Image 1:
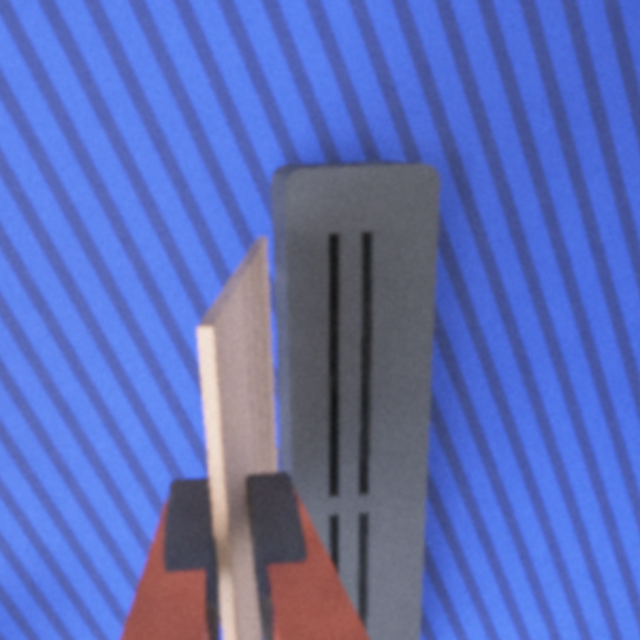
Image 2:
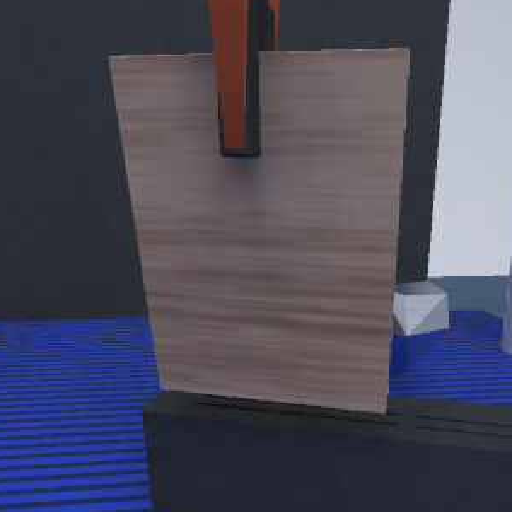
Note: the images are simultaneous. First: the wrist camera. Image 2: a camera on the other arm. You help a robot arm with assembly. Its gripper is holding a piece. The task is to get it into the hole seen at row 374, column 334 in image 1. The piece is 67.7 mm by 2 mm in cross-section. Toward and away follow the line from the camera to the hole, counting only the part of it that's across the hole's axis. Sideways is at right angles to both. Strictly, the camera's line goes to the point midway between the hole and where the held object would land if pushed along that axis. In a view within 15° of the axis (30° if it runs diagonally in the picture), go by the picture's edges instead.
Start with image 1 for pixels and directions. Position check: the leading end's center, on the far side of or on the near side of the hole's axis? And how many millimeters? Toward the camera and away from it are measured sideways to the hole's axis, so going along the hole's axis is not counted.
Near side, 7.6 mm
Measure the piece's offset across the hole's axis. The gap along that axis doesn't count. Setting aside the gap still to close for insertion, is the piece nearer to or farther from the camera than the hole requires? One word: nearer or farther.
nearer
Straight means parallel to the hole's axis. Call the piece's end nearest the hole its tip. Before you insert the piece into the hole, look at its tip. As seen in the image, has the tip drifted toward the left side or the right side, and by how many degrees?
The right side, 8.3 degrees
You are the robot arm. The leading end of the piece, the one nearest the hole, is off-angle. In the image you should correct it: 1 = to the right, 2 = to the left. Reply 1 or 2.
2
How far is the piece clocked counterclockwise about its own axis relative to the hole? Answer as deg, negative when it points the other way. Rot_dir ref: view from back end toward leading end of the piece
0.6
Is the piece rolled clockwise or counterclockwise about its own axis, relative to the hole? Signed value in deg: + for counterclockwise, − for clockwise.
0.6
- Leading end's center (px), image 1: (269, 382)
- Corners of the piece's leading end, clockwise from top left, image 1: (258, 240), (267, 239), (279, 506), (271, 506)
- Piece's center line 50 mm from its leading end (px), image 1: (249, 465)
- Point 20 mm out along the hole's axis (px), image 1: (347, 397)
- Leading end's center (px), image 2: (269, 399)
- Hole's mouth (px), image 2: (291, 412)
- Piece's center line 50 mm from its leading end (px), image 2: (260, 223)
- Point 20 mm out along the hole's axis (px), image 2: (291, 353)
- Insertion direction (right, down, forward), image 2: [-0.01, 0.94, 0.35]
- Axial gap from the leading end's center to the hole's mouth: 10.7 mm
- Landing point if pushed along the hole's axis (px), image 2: (269, 433)
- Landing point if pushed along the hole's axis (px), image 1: (266, 371)
